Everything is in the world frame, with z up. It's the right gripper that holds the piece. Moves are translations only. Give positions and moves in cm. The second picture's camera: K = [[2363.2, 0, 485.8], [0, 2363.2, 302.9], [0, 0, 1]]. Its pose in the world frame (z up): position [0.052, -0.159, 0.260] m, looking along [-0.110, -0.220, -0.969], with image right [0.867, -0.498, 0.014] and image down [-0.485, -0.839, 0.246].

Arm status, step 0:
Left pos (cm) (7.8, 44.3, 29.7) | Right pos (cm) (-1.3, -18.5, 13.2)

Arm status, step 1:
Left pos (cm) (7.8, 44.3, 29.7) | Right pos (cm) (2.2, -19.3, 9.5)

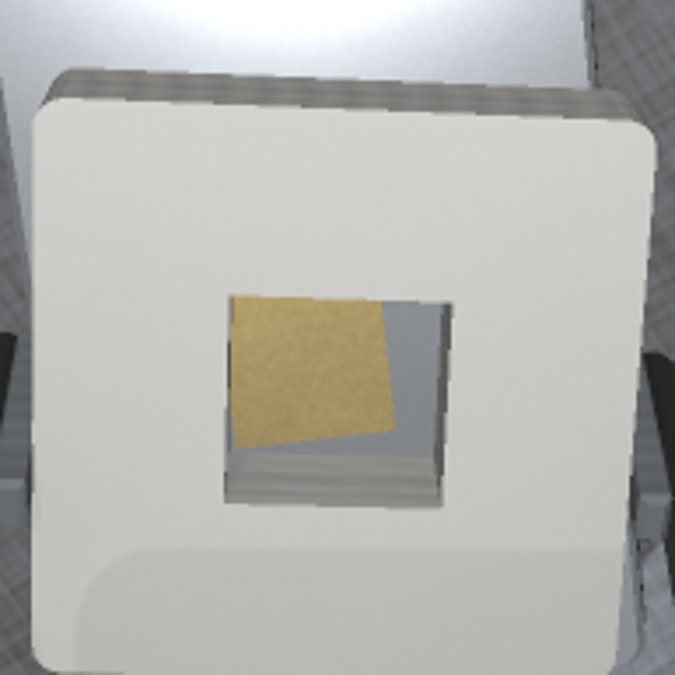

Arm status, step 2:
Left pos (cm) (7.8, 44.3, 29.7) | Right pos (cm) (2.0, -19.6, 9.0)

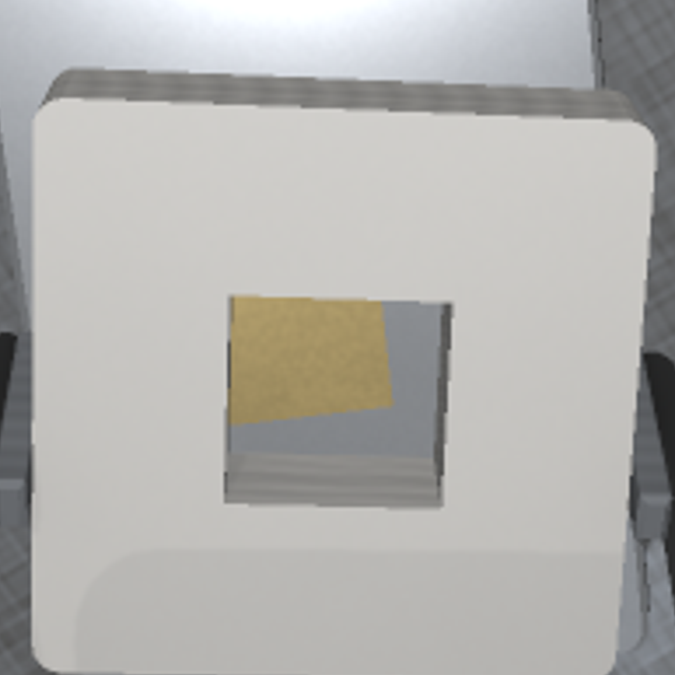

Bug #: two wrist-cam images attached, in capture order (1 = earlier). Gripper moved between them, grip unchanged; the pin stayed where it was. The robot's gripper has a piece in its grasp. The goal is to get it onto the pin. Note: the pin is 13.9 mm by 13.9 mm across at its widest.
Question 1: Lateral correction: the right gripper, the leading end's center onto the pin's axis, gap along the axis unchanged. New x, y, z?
(1.6, -19.9, 9.0)
